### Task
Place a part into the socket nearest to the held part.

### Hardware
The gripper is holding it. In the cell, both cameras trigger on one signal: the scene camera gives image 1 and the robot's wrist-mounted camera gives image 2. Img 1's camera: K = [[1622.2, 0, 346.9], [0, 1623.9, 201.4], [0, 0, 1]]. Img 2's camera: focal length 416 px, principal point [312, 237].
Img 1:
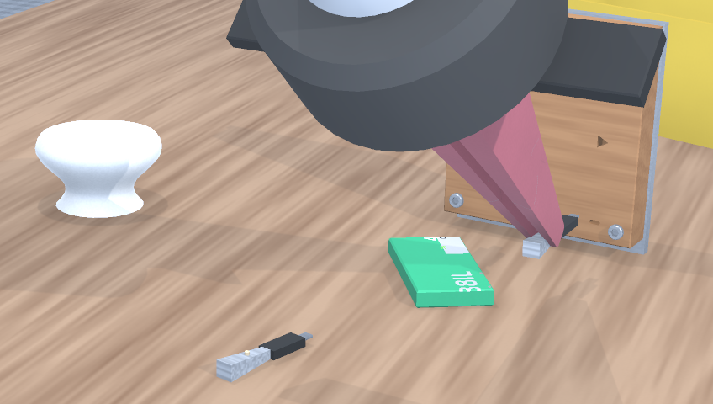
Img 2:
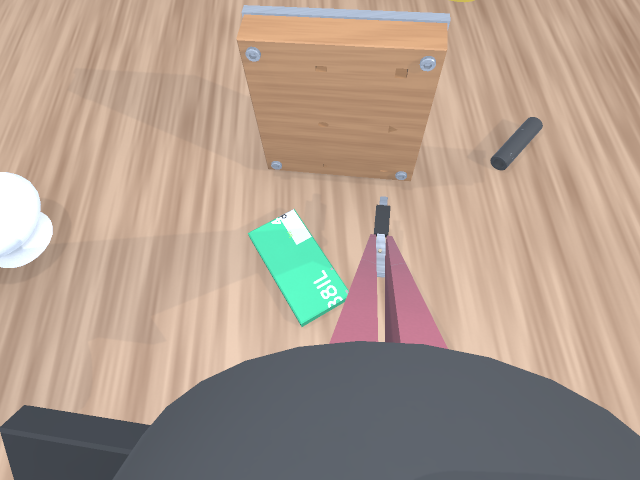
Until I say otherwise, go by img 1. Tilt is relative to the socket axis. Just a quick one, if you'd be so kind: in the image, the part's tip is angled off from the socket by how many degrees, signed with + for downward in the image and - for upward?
-2°

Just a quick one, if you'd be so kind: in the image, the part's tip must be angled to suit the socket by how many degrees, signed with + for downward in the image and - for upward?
+2°

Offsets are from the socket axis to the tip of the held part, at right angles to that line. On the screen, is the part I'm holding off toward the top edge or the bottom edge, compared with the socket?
top

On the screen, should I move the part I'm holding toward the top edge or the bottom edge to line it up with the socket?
bottom

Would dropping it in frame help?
Yes
